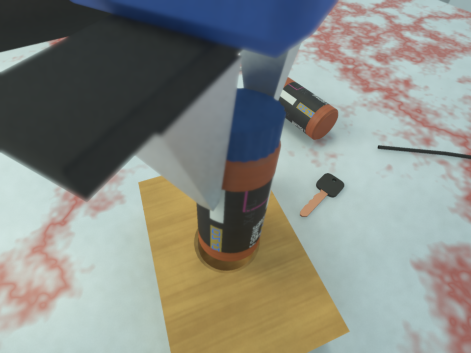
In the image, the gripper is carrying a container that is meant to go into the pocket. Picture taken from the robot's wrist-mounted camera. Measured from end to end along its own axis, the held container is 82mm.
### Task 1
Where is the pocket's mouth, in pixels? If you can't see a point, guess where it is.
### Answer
(226, 239)

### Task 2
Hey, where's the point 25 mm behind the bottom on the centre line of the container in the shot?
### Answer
(231, 207)

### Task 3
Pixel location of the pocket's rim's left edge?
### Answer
(197, 241)

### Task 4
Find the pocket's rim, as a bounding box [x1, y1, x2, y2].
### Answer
[197, 213, 256, 269]

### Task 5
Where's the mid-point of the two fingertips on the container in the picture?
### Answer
(235, 167)

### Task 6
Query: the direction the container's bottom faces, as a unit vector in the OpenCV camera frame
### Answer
[-0.07, 0.73, 0.68]

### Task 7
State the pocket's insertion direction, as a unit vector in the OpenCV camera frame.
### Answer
[0.00, 0.59, 0.81]

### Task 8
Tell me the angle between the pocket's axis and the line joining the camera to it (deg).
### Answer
22

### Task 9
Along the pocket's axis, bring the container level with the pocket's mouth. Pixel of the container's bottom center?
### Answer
(229, 241)

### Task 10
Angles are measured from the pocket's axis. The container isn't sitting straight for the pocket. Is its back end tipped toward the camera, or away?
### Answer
Away

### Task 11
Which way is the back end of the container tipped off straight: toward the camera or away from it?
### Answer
The back end is tipped away from the camera.

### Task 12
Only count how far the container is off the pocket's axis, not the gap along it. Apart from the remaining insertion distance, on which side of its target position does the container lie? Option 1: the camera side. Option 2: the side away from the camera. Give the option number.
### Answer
1

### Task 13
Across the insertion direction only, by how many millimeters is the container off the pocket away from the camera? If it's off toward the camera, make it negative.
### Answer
-1.4 mm

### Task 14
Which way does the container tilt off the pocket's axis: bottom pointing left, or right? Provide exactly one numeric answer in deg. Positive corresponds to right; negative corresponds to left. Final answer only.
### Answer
-5

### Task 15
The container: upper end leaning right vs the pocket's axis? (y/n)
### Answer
yes

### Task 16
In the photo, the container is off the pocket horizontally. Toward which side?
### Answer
The right side

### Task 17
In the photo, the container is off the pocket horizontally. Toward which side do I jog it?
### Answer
The left side
